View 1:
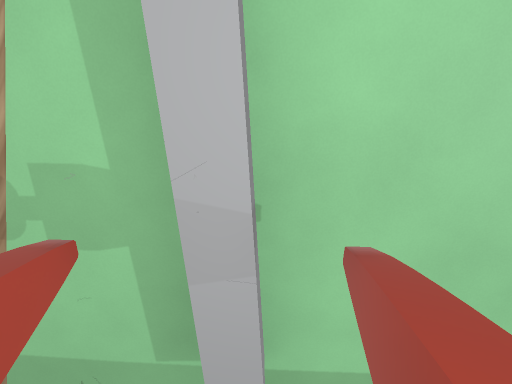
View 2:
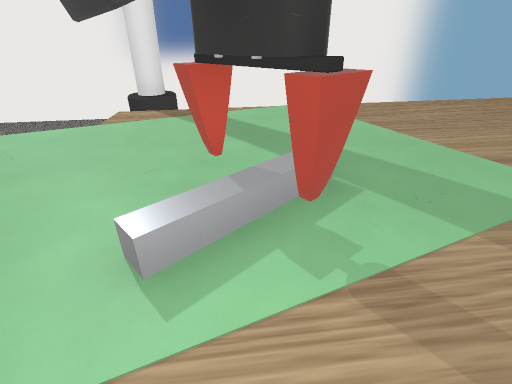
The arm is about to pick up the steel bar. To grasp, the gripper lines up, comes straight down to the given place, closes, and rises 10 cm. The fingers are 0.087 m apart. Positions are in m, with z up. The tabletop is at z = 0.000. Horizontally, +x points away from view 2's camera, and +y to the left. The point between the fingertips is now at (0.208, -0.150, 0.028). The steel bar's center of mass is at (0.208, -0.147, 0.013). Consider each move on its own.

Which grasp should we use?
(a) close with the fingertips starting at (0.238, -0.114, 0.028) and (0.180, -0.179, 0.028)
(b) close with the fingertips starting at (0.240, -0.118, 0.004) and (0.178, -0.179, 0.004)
(b)

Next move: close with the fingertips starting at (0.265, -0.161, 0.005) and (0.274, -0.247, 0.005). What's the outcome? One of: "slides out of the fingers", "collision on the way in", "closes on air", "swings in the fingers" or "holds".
slides out of the fingers

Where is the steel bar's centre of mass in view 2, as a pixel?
(250, 193)

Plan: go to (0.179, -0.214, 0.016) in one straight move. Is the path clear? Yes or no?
No

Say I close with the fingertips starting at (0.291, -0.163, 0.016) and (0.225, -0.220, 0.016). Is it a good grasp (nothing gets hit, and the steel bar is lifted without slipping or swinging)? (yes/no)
no

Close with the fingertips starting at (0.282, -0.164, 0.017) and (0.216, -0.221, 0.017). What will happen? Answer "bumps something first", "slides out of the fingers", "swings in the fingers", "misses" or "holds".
swings in the fingers

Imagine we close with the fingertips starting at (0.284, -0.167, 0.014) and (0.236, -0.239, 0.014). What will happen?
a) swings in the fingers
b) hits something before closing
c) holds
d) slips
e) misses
a

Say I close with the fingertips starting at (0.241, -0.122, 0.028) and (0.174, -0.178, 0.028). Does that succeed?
No.

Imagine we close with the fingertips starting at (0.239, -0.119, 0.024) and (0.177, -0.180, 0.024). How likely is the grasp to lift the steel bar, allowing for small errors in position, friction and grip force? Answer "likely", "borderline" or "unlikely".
borderline
